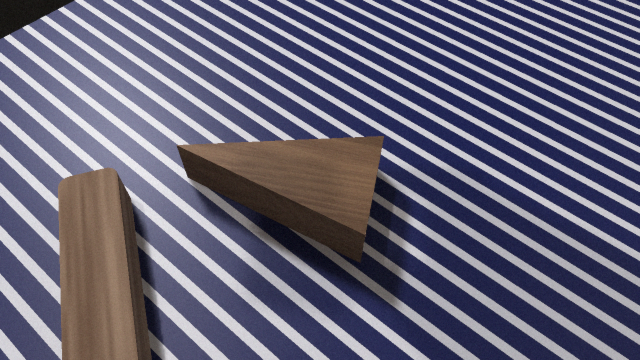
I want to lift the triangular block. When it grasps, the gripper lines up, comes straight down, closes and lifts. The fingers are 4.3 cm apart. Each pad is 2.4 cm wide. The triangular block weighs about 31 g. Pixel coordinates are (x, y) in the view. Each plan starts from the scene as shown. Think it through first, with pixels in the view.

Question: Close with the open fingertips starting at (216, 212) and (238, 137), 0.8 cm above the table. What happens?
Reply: Way in: clear.
The fingers overlap it by 1.6 cm from their tips.
Width at the pads: 1.7 cm
Once gripped, the pads press on it about 15° from head-on.
Weight: about 31 g
Center of mass: (307, 185), 3.6 cm horizontally from the middle of where it's gripped
The pads can hold that.
Answer: It's held firmly, and lifts cleanly.

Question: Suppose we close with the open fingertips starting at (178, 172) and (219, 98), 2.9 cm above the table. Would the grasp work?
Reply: Way in: clear.
Between the pads: nothing. They close 0.5 cm short of it.
Answer: No

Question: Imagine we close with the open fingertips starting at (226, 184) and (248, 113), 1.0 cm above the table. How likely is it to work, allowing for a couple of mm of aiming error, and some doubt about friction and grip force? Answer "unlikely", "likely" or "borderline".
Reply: Way in: a finger hits the triangular block at (249, 173).
Answer: unlikely
